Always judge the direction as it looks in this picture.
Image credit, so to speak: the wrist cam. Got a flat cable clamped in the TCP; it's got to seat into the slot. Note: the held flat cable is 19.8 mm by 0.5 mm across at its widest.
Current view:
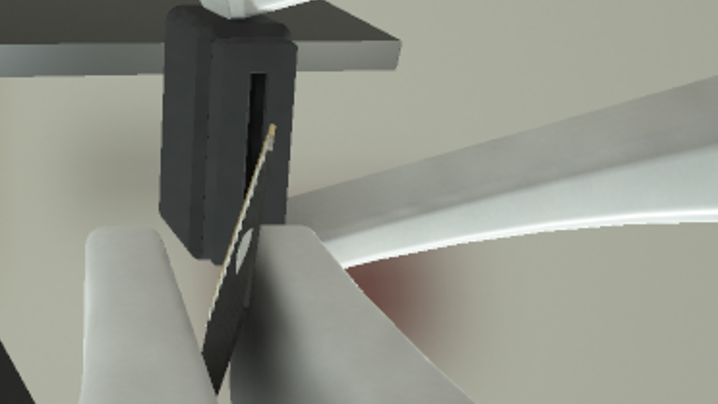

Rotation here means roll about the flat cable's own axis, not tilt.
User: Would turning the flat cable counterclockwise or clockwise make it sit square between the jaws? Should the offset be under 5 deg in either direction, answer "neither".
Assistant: counterclockwise
